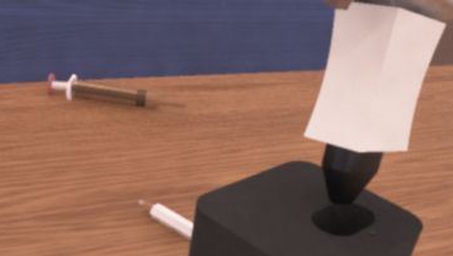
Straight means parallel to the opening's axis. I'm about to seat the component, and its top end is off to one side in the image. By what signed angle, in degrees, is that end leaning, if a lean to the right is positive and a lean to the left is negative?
-2°
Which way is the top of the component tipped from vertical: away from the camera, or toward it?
away
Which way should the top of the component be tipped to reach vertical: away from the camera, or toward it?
toward
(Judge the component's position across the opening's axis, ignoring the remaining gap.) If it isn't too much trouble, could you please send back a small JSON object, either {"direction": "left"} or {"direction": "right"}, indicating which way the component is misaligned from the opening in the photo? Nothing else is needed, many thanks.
{"direction": "left"}
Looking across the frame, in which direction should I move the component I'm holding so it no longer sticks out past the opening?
To the right.
